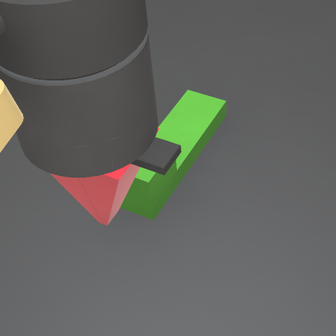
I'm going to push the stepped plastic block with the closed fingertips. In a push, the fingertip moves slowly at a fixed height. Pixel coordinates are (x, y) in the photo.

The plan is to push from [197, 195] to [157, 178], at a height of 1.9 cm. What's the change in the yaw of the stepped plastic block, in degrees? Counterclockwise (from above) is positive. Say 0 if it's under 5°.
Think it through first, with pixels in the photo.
In the photo, it goes mostly left.
The center of mass is at [163, 155]. Projected to the push's height, it's at [162, 149].
The push's line passes below the center of mass.
Pushing left, below the center of mass, turns it clockwise.
Answer: -12
